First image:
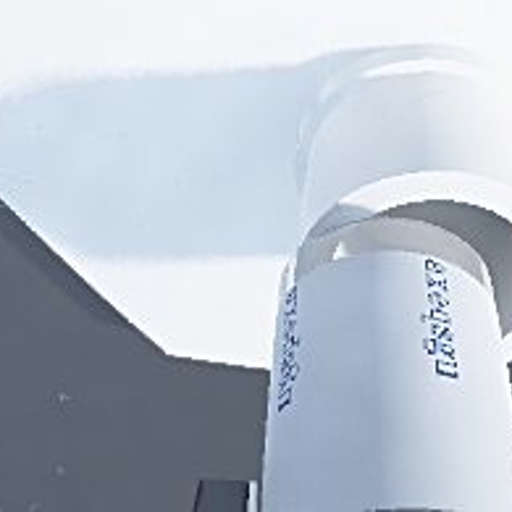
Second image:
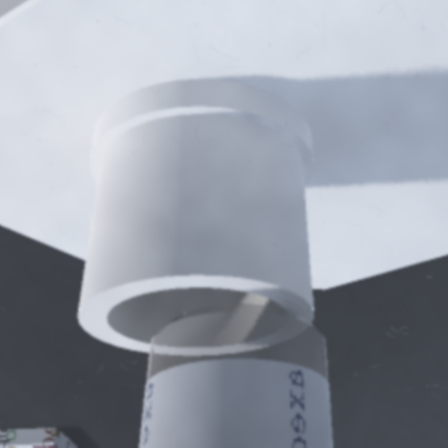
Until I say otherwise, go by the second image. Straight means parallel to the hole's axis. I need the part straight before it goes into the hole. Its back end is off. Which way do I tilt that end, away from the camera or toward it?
Away from the camera.
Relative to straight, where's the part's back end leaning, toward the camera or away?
It's leaning toward the camera.
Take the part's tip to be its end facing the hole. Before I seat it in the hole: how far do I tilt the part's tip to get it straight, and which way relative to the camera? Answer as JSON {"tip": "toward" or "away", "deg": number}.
{"tip": "toward", "deg": 2}
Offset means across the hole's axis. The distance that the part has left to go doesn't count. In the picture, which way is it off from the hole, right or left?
right
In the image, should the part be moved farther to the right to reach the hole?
No
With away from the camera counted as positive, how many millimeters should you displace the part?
-0.9 mm
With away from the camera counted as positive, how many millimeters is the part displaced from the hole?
0.9 mm
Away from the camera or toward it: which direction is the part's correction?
Toward the camera.
